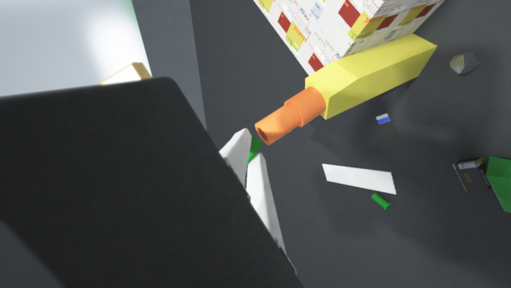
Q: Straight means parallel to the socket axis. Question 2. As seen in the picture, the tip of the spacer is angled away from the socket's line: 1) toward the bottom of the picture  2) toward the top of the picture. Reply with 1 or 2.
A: 2
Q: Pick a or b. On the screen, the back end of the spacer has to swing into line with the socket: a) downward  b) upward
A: b
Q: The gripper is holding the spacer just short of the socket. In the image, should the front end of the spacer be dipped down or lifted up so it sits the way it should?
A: down
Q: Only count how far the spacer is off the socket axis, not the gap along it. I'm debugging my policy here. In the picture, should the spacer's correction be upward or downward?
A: Upward
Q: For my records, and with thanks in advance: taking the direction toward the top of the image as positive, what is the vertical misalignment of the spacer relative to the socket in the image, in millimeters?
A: -2 mm
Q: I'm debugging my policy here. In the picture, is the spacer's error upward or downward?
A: Downward
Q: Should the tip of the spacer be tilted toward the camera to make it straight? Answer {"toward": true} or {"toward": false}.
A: {"toward": true}
